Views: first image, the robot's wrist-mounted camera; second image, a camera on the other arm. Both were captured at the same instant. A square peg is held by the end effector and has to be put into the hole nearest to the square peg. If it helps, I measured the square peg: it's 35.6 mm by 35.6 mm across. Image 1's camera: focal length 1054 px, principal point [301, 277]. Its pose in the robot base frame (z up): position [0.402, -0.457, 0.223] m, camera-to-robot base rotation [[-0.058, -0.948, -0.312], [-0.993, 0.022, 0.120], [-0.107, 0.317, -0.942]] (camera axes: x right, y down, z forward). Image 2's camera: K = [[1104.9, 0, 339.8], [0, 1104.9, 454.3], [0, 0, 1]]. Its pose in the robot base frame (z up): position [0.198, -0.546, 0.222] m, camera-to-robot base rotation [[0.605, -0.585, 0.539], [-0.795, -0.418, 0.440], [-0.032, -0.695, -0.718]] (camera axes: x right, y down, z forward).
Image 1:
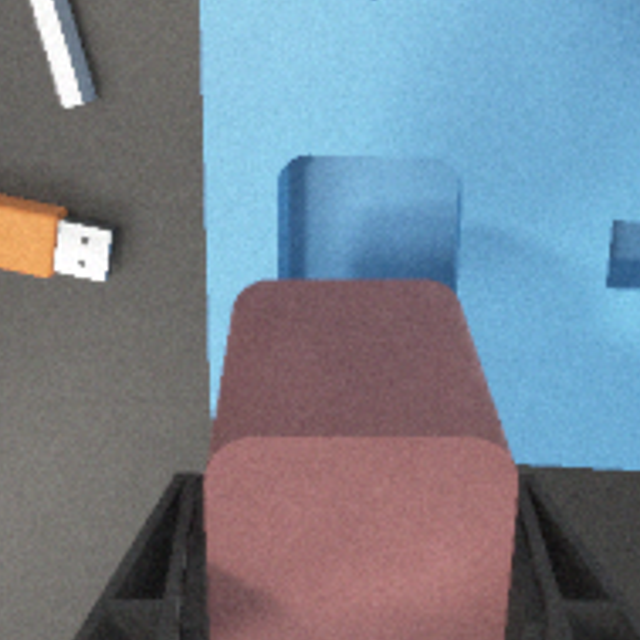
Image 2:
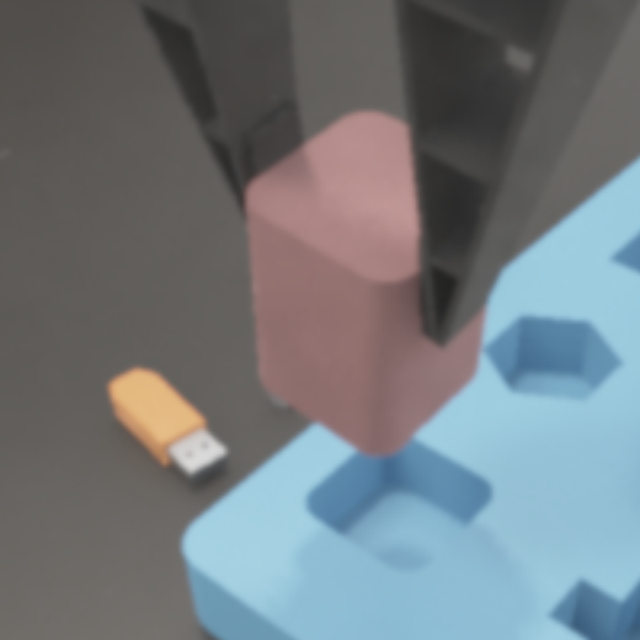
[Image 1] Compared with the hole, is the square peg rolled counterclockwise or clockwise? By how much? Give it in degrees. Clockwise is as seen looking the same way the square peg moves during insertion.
0 deg

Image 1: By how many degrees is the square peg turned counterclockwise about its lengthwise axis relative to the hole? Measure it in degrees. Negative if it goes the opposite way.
0

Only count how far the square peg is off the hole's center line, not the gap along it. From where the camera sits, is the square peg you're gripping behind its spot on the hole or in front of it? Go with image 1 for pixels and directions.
Behind

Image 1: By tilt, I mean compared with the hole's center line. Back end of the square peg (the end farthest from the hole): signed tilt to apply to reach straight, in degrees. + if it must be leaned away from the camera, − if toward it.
-3°

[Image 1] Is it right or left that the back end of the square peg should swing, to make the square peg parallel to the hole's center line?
Left

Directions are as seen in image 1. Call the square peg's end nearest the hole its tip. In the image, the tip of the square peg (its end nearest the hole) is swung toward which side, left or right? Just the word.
left

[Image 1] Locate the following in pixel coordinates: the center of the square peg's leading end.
[345, 383]

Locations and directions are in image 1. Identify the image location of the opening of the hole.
[367, 246]

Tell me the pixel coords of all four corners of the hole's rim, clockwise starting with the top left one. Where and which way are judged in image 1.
[276, 153], [464, 158], [454, 335], [277, 327]

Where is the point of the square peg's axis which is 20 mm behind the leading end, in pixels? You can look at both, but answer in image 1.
[350, 450]

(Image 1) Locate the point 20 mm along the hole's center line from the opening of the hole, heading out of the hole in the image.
[362, 278]

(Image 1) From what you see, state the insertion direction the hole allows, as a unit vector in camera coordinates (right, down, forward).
[0.11, -0.32, 0.94]

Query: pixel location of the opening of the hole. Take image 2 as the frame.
[399, 496]

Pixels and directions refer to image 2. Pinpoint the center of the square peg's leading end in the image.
[369, 369]

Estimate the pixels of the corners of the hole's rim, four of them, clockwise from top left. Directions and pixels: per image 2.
[293, 504], [388, 423], [504, 488], [411, 580]

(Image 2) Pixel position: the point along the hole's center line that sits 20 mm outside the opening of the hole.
[399, 437]

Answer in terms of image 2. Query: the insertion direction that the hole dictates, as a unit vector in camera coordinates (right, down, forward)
[0.03, 0.69, 0.72]

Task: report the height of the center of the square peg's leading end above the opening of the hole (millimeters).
46 mm

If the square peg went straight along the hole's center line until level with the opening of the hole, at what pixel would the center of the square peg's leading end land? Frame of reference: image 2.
[372, 516]

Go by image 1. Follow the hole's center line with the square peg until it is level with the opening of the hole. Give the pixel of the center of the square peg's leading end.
[361, 288]

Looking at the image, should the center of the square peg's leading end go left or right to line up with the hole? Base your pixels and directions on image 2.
Right

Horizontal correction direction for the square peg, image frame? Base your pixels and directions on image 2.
right
